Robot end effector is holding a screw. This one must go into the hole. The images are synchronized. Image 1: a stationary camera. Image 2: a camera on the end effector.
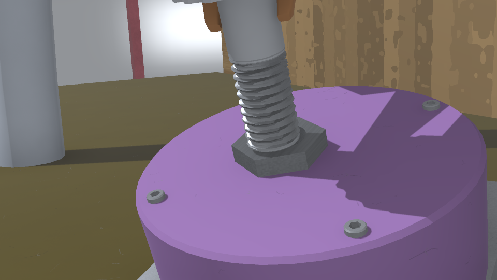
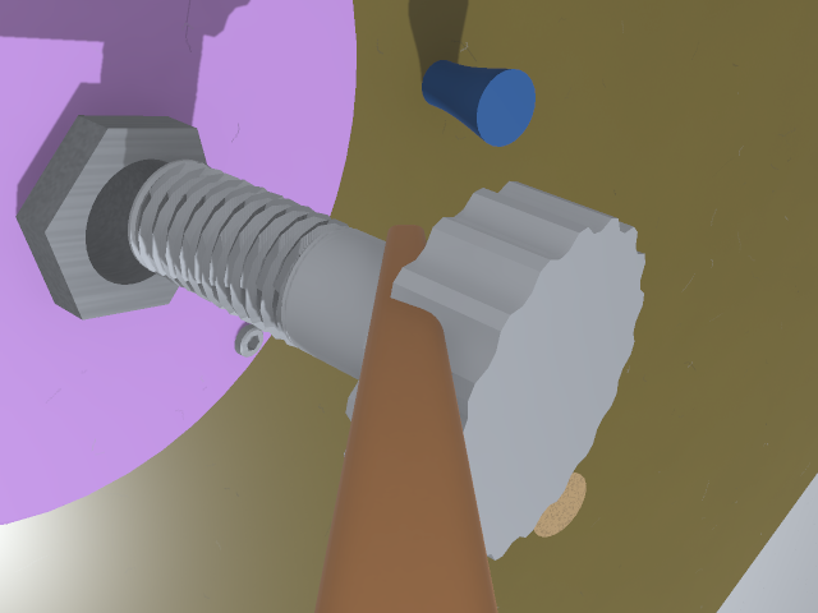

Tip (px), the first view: (274, 140)
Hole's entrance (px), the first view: (277, 137)
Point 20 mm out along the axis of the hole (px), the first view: (268, 87)
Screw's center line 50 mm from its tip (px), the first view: (247, 4)
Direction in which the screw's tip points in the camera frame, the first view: [0.19, 0.89, 0.42]
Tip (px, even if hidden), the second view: (173, 215)
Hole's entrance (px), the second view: (140, 222)
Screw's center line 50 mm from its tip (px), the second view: (417, 331)
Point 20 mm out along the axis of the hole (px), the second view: (228, 266)
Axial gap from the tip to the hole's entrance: 1.4 mm
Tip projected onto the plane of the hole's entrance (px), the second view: (167, 212)
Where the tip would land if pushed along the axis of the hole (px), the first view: (274, 144)
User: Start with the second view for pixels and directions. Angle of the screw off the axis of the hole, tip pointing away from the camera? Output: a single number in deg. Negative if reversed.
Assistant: 0
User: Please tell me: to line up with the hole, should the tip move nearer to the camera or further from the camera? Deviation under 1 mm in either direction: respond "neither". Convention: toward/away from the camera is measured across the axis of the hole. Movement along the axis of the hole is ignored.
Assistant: Nearer
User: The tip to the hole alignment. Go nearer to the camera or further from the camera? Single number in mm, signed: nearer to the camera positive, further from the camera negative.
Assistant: 4.3
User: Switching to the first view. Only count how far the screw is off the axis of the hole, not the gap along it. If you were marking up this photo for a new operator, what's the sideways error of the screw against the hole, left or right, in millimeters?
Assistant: Left, 1.6 mm
